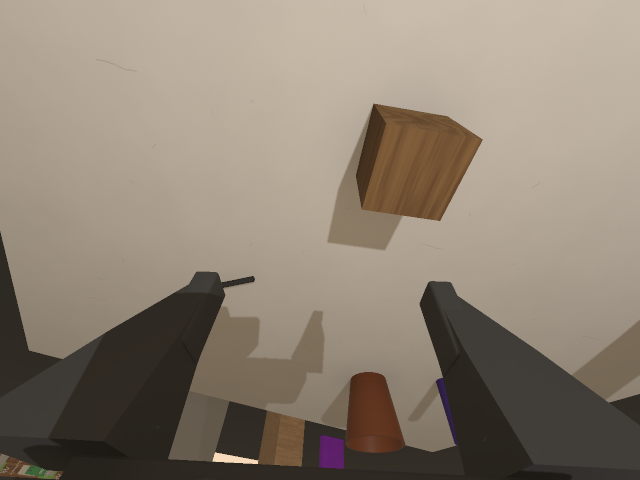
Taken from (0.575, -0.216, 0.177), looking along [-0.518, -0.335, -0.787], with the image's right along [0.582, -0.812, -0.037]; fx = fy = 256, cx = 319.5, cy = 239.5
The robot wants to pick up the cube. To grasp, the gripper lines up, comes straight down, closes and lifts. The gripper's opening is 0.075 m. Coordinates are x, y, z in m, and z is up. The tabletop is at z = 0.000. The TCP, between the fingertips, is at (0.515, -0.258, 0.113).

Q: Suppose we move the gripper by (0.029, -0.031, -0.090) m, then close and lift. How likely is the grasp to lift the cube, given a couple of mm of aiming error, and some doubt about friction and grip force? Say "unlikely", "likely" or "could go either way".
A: likely
